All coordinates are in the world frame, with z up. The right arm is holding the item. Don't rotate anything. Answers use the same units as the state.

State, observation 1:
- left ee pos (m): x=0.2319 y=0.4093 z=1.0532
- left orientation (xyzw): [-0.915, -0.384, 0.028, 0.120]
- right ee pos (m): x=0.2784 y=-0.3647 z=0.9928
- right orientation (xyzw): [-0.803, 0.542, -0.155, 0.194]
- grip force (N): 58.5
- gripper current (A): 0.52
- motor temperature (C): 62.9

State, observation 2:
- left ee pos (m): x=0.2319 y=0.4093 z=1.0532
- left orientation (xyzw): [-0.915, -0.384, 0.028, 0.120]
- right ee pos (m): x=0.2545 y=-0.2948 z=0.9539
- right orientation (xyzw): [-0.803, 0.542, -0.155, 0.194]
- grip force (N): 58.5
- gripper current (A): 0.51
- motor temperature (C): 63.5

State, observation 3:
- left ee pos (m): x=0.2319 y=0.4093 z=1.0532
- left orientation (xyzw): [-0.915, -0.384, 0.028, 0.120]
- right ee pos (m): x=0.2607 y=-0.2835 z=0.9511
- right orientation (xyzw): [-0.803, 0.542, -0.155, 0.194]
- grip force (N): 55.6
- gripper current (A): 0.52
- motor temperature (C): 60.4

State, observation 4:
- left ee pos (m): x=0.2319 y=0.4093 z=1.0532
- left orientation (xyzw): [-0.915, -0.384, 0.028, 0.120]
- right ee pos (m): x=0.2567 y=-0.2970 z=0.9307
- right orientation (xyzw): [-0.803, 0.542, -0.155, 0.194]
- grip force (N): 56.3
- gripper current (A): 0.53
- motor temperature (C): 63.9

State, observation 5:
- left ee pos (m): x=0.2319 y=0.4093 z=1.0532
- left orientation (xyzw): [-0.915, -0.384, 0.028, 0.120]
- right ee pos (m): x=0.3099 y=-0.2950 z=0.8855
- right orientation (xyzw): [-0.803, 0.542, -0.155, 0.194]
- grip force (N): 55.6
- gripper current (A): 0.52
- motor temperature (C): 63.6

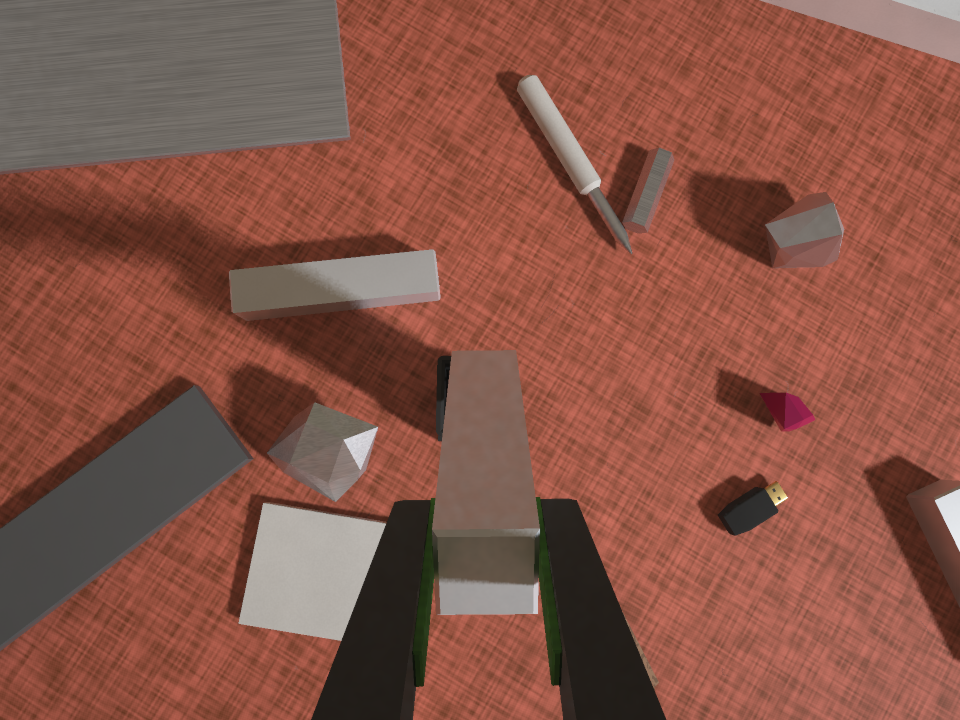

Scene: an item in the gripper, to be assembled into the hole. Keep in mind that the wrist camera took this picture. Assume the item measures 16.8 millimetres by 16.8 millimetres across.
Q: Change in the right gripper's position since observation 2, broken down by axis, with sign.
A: x=0.0554 y=-0.0002 z=-0.0684
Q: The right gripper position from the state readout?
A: x=0.3099 y=-0.2950 z=0.8855
